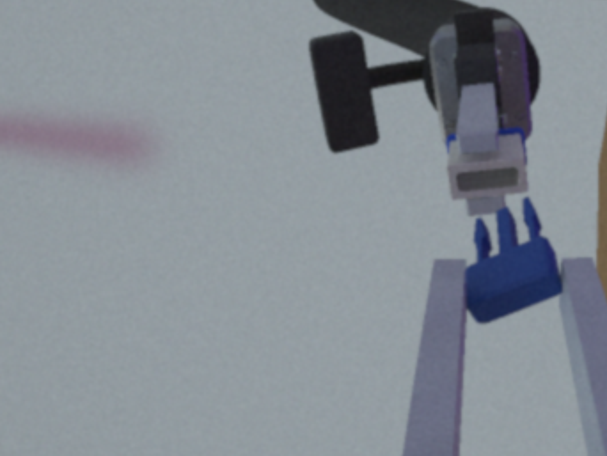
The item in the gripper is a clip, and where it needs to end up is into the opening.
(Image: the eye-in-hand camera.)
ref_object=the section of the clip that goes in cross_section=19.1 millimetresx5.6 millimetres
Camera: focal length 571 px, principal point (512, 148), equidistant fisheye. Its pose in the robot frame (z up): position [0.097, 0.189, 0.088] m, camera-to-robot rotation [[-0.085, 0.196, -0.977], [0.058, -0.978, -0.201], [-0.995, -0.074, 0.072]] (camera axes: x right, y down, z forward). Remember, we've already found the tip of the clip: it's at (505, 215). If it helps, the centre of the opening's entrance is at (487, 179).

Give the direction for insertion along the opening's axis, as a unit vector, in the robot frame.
[-0.98, 0.14, 0.14]
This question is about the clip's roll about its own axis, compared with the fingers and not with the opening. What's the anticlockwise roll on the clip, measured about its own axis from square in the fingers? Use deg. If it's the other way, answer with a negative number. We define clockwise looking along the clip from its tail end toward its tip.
+25
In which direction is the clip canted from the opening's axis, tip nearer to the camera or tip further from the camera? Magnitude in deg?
Nearer, 4°
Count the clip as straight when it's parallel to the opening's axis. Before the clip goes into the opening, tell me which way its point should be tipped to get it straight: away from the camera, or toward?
Away
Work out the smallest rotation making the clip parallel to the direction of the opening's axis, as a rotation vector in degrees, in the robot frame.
[0, -1, 4]
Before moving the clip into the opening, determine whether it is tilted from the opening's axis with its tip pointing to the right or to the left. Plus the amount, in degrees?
Left, 1°
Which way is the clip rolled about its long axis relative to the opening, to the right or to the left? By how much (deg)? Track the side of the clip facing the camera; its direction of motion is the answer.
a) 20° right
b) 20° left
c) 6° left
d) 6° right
b
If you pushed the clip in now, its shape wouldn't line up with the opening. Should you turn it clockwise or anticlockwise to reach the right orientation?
Turn it clockwise.
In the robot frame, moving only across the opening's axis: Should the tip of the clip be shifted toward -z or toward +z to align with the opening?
+z
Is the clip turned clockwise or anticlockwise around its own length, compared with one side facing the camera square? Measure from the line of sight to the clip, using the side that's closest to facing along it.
Anticlockwise
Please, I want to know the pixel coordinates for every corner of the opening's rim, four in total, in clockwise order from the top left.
(455, 173), (517, 166), (519, 185), (458, 192)
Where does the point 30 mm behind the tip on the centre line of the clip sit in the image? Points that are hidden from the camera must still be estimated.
(512, 276)
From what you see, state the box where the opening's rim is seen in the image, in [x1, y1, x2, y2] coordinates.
[455, 166, 519, 192]
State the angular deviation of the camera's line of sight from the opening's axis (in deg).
23°
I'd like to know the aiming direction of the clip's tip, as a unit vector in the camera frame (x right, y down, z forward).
[-0.06, -0.41, 0.91]
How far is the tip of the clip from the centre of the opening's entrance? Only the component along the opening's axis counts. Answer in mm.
24.7 mm
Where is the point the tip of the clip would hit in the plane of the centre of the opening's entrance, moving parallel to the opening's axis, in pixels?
(502, 181)
